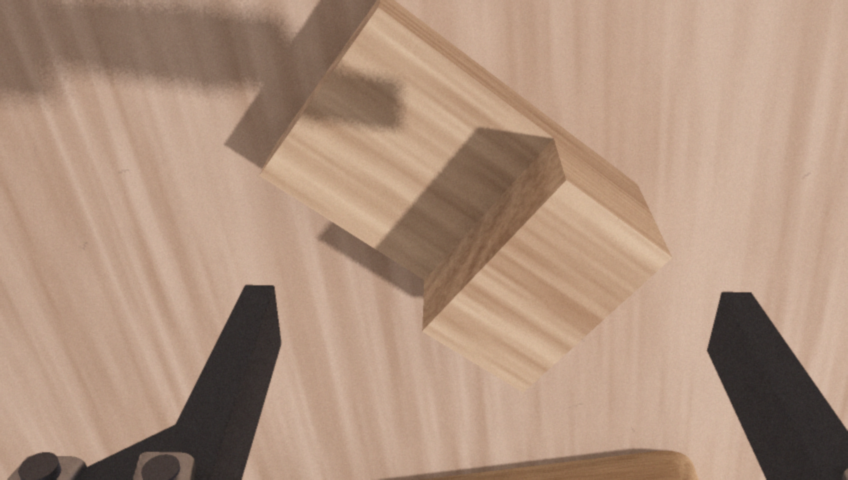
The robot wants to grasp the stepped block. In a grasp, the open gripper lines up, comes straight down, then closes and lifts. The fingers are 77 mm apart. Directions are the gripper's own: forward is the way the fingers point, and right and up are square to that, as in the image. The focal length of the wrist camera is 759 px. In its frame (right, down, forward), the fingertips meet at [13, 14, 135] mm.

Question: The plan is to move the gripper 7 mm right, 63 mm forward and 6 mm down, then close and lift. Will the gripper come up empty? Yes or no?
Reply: Yes

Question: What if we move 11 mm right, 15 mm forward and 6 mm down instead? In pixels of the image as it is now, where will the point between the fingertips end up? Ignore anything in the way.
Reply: [547, 300]

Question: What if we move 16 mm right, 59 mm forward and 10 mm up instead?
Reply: [551, 134]

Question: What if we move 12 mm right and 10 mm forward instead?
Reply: [556, 286]
